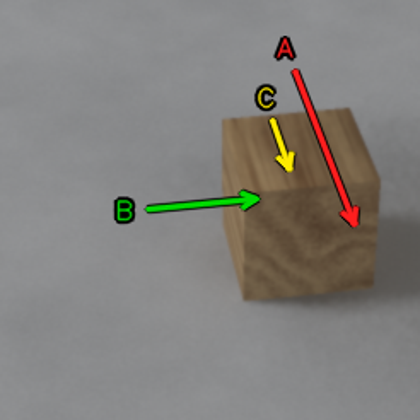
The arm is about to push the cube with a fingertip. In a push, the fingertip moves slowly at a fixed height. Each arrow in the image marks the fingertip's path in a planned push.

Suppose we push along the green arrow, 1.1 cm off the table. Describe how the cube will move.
It slides, and turns clockwise by about 30° (seen from above).

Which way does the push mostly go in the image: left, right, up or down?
right
